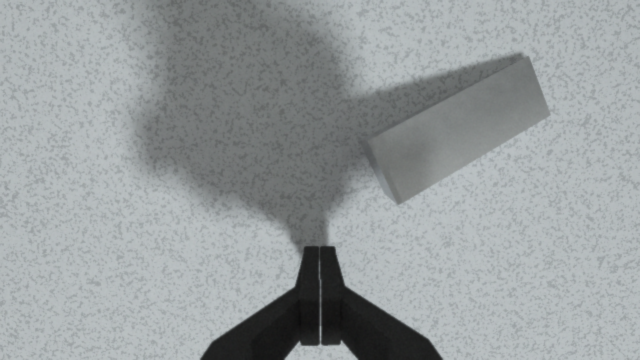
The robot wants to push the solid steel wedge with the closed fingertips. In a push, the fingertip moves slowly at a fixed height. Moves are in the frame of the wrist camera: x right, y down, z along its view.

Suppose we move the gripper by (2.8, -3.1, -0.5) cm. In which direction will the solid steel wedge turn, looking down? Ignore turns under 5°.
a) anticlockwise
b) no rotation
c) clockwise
b

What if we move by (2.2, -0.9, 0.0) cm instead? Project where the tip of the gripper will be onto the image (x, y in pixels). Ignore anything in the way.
(375, 242)

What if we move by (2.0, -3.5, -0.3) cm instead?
(373, 176)

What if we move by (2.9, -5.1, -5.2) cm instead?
(458, 93)
